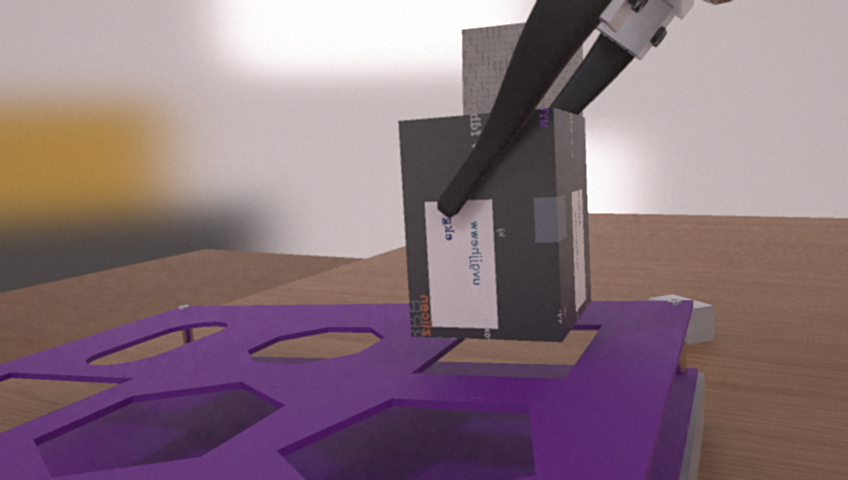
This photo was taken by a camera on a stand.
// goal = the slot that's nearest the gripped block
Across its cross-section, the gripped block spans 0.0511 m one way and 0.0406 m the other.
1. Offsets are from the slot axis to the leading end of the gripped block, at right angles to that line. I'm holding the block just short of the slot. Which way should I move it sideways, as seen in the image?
Right.
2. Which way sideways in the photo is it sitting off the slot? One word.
left
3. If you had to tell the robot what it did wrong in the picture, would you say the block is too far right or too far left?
I'd say it's too far left.
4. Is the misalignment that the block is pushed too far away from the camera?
Yes
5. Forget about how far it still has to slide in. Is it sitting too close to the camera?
No
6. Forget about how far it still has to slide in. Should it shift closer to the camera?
Yes
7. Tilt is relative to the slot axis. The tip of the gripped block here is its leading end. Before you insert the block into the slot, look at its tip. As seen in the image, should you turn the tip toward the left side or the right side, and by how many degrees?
The right side, 3 degrees
